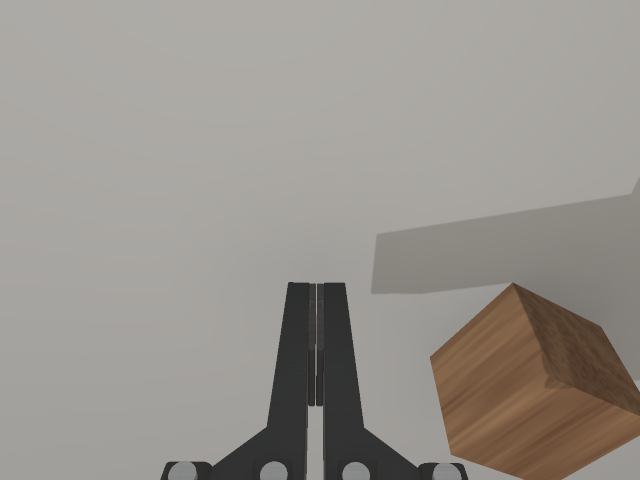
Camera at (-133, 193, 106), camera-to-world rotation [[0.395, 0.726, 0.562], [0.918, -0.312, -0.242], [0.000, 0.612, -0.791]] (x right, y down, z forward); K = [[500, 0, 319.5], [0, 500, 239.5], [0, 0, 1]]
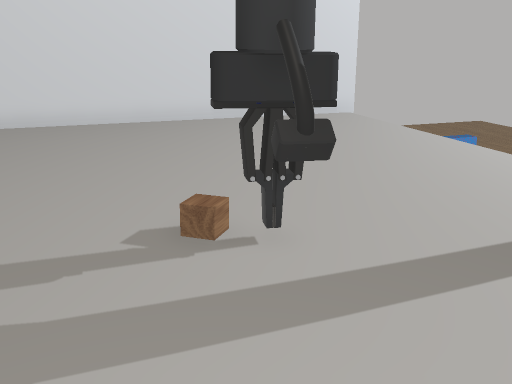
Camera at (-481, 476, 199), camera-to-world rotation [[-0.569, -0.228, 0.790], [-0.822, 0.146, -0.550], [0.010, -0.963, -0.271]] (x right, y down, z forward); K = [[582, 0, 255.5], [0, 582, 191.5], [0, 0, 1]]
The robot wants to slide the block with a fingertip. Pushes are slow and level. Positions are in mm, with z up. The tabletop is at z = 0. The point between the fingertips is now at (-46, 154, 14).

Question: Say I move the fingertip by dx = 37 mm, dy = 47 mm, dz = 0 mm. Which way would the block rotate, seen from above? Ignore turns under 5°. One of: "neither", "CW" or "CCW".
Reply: CW
